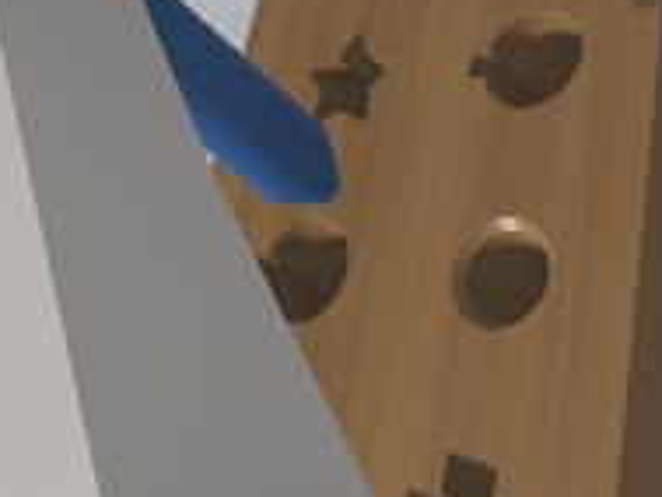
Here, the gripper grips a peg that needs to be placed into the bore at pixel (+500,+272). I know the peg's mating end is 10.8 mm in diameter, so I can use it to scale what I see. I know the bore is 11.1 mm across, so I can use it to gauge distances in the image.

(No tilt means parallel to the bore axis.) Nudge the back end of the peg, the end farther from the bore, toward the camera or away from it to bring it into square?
Away from it
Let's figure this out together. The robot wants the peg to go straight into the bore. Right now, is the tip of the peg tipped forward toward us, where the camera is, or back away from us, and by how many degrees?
Back away from us, 4 degrees.
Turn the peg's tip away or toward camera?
toward
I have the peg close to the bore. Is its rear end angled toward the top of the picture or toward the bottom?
Top
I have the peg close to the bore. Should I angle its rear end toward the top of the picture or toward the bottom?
Bottom
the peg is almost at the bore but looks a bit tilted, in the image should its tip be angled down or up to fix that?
its tip should be angled up.
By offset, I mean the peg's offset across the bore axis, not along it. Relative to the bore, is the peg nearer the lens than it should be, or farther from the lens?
Farther
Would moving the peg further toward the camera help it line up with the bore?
Yes
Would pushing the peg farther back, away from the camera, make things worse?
Yes
